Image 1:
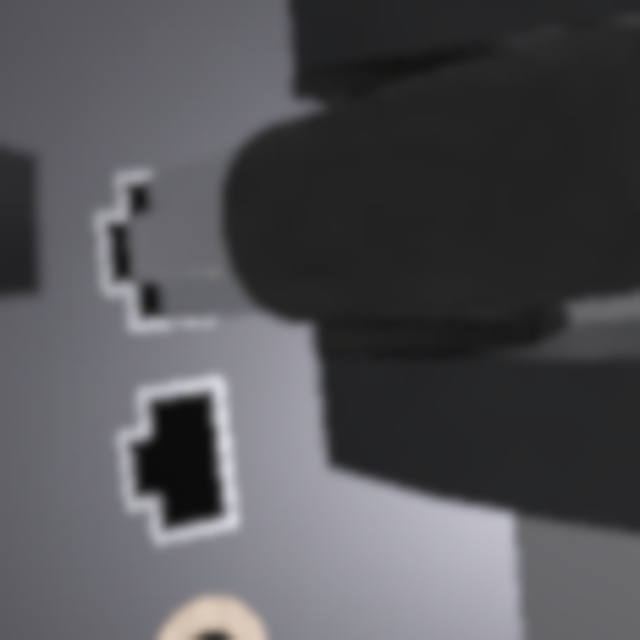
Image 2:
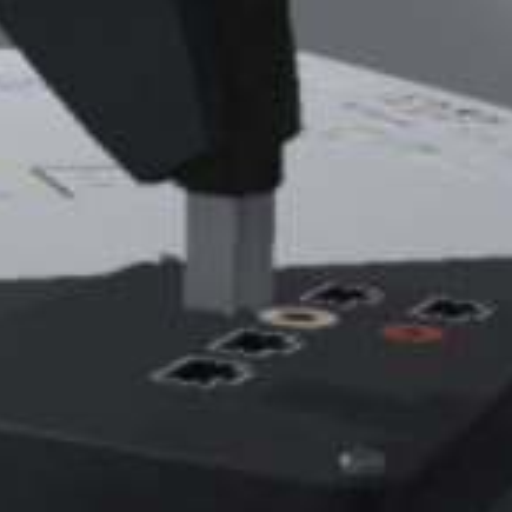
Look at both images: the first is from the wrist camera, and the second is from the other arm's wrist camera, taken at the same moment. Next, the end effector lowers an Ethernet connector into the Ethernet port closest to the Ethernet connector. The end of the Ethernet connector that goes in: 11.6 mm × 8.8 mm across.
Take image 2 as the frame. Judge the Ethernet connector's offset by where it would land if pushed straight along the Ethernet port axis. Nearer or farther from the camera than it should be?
nearer

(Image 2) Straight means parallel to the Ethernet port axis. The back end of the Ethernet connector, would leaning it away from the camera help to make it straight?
Yes

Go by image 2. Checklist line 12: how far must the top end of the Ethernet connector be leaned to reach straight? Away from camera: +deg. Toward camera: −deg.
2.4°
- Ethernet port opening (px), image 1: (166, 248)
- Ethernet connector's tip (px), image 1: (191, 245)
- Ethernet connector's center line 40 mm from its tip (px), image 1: (562, 170)
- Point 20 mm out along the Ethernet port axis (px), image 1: (298, 234)
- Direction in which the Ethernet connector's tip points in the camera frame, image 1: [-0.59, 0.13, 0.80]
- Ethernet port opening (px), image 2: (199, 371)
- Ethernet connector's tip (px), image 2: (225, 301)
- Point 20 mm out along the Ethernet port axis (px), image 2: (206, 219)
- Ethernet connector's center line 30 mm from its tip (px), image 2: (231, 68)
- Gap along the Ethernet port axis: 9.8 mm
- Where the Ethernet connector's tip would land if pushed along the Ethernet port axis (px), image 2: (222, 374)
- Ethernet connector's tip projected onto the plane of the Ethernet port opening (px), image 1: (134, 251)
